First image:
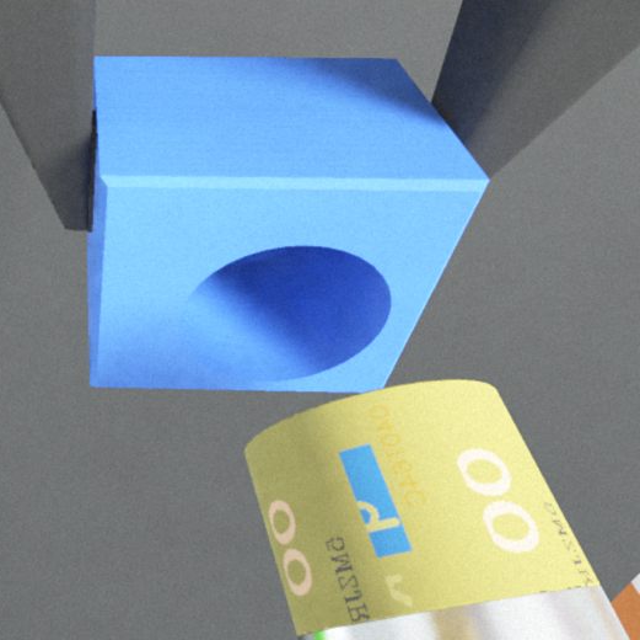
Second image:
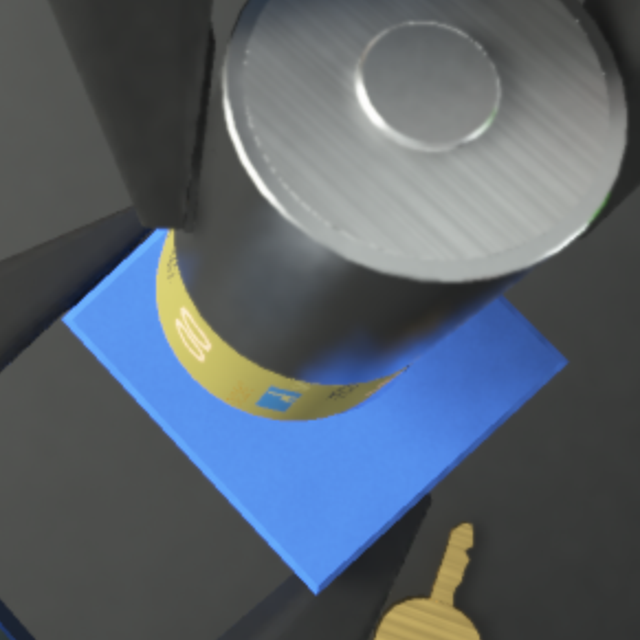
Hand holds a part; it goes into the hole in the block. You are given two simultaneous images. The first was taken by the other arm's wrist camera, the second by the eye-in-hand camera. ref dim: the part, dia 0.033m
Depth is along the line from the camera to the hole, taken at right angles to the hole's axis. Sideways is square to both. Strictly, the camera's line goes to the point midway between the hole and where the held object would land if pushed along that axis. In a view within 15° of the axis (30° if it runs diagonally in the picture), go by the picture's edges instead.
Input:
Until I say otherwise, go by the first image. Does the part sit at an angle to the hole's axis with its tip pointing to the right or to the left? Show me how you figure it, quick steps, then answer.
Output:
Tip at (364, 425)
20 mm back along its center line: (432, 594)
If it were straight, that would be at (423, 584)
The difference has a component of 7.3 px to the right
At about 9.31 px/mm, that's 7.3 / 9.31 = 0.8 mm
Its back end leans asin(0.8 / 20) = 2° that way, so its tip points to the left
Answer: Left
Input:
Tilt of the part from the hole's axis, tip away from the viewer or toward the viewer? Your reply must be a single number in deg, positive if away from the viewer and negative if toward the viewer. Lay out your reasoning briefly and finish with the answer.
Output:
If it were straight, the part would be seen about 60° from end-on
It's seen about 77° from end-on
Its back end leans 77 - 60 = 17° away from the viewer, so its tip points toward the viewer
Answer: -17
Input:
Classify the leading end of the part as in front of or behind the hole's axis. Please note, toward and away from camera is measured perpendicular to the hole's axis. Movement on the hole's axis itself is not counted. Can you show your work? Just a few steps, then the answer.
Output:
Tip at (364, 425), hole at (282, 320)
Gap along the axis ≈ 21.9 mm
Pushed straight in, it lands at (319, 303)
Its miss has a component of 7.3 px toward the viewer
Scale that way ≈ 3.97 px/mm
Offset = 7.3 / 3.97 = 1.8 mm
Answer: In front
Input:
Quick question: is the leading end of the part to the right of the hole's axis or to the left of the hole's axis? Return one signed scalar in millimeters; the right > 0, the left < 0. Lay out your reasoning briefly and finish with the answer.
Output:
Tip at (364, 425), hole at (282, 320)
Gap along the axis ≈ 21.9 mm
Pushed straight in, it lands at (319, 303)
Its miss has a component of 40.3 px to the right
Scale that way ≈ 6.41 px/mm
Offset = 40.3 / 6.41 = 6.3 mm
Answer: 6.3
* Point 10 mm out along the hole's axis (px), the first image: (298, 370)
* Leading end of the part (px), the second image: (283, 294)
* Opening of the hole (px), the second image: (309, 299)
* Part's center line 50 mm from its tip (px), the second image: (388, 141)
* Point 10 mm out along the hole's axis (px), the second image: (320, 300)
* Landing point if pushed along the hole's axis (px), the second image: (264, 294)
